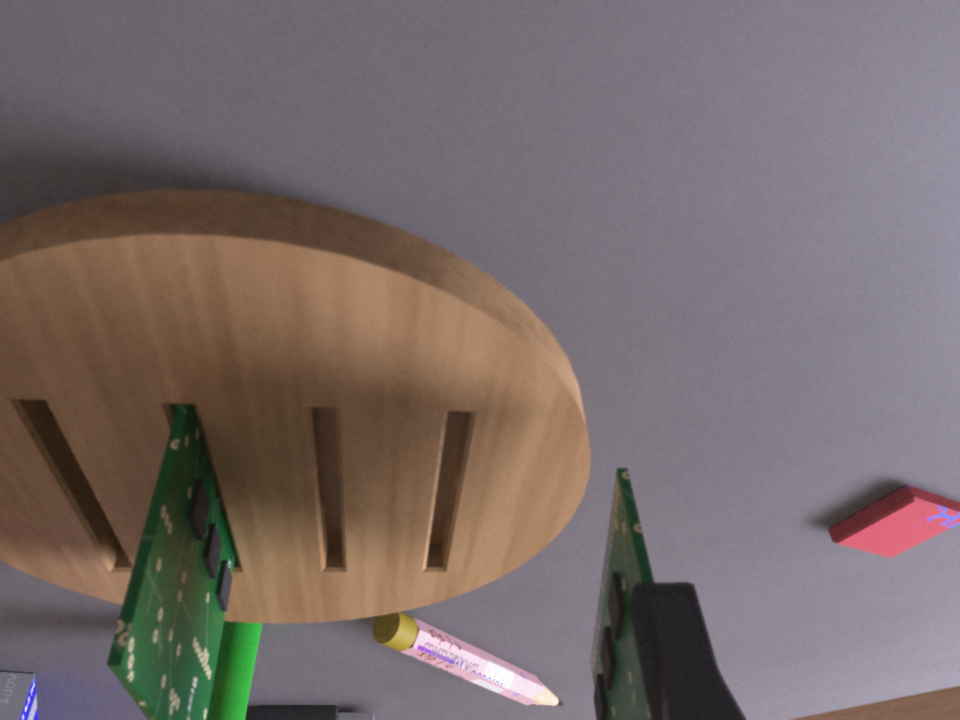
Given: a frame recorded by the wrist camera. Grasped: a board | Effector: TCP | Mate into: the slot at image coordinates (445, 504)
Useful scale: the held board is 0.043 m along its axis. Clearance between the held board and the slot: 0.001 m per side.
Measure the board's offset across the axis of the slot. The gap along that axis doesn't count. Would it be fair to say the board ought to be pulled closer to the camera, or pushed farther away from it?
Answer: pulled

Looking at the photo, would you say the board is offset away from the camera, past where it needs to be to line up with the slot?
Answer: Yes

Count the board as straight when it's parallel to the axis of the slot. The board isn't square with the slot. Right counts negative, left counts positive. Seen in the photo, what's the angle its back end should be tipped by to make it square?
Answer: -2°

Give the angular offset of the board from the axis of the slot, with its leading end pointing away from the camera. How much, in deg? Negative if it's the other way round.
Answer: 13

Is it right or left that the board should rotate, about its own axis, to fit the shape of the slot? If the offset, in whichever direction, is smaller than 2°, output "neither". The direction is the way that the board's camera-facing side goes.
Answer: right

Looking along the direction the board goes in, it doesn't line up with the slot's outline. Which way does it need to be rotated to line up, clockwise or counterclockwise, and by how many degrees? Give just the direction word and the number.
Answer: clockwise 7
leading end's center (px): (606, 574)
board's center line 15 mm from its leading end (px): (620, 653)
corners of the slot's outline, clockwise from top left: (448, 413), (471, 414), (443, 570), (425, 570)
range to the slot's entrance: 13.6 cm
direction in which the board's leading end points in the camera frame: [-0.01, -0.59, 0.81]
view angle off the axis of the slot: 60°
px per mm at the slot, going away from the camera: 2.9
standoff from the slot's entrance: 14 mm
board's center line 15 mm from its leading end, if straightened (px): (622, 662)
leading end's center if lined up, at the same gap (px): (447, 575)
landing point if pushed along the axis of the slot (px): (593, 505)
